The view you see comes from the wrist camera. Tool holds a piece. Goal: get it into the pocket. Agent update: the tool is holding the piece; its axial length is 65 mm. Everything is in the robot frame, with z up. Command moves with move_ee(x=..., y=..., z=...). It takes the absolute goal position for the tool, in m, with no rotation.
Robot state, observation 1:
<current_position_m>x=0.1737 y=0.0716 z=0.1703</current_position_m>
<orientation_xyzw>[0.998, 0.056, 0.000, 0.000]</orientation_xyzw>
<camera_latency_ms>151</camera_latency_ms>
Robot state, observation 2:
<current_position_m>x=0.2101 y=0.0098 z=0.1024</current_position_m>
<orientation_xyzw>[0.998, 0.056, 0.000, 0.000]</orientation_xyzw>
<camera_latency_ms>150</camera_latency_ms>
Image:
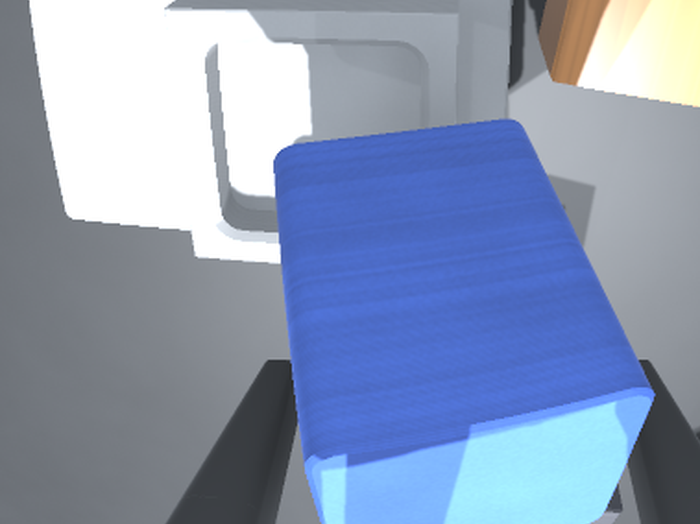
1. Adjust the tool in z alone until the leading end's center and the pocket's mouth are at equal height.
move_ee(x=0.2101, y=0.0098, z=0.0808)
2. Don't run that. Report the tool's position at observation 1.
x=0.1737 y=0.0716 z=0.1703
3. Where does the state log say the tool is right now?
x=0.2101 y=0.0098 z=0.1024
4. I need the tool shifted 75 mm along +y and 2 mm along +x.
move_ee(x=0.2121, y=0.0848, z=0.1024)
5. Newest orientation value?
[0.998, 0.056, 0.000, 0.000]
